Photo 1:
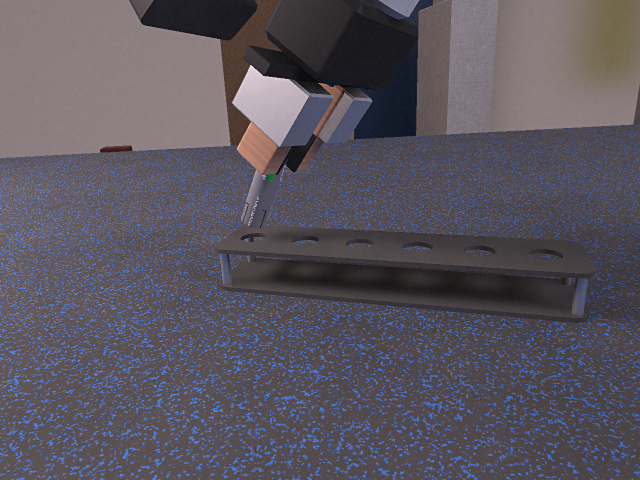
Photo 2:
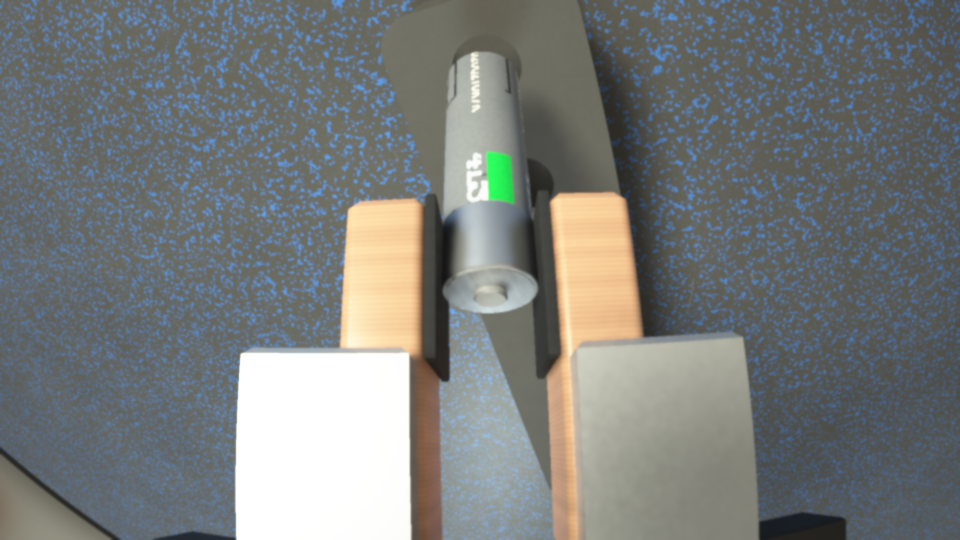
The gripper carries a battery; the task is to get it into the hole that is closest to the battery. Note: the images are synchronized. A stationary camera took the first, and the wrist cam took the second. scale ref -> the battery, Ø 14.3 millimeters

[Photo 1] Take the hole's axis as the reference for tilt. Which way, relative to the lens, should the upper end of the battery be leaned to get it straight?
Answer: Away from the lens
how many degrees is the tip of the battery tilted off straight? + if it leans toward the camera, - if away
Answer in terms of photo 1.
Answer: -10°
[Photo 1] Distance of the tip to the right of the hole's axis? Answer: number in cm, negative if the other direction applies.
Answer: 0.0
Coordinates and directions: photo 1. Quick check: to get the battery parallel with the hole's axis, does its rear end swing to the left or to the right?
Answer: left
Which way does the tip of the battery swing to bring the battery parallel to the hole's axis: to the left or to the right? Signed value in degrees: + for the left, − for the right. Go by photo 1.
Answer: -21
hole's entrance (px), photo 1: (254, 237)
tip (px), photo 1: (252, 222)
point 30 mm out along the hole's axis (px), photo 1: (249, 185)
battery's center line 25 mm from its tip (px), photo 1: (266, 182)
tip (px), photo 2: (482, 78)
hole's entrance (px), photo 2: (486, 68)
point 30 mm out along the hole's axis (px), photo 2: (470, 111)
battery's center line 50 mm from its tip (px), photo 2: (490, 292)
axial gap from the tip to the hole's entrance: 0.9 cm
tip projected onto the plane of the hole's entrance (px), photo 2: (486, 68)
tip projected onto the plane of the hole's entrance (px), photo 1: (254, 237)
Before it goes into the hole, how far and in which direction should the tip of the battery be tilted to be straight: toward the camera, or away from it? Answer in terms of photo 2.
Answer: 19° away from the camera
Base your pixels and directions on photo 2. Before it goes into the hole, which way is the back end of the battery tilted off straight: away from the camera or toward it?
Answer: The back end is tilted 19° away from the camera.
